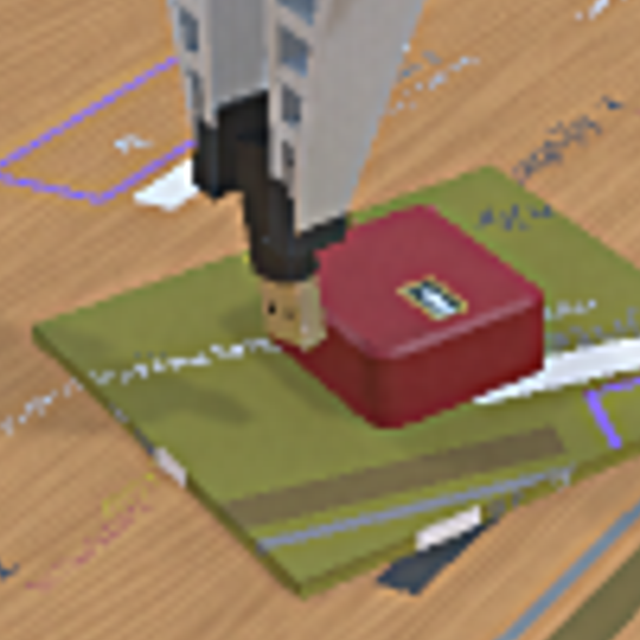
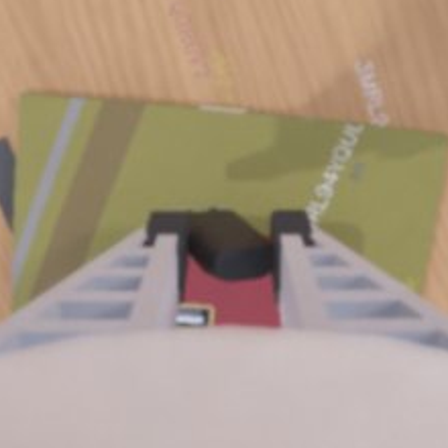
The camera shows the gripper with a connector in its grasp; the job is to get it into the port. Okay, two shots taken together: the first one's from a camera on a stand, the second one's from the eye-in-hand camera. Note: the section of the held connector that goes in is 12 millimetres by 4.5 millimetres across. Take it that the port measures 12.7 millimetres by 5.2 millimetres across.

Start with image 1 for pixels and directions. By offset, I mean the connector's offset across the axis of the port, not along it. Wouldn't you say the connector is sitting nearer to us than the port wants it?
Yes

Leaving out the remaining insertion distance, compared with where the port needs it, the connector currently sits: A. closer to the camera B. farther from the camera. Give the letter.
A

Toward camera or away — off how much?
11.7 mm toward the camera.

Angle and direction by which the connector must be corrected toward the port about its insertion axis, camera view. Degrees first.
7° clockwise

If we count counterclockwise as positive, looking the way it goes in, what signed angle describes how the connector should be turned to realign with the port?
-7°

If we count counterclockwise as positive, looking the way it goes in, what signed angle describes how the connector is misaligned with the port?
7°

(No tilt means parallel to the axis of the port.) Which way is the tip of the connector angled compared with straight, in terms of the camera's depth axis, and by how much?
Toward the camera, 6°

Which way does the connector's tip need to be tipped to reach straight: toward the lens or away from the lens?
Away from the lens, by 6°.

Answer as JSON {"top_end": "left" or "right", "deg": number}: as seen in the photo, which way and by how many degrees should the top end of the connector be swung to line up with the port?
{"top_end": "right", "deg": 6}

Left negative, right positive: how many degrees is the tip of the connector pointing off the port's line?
6°

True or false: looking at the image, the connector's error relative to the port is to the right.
False
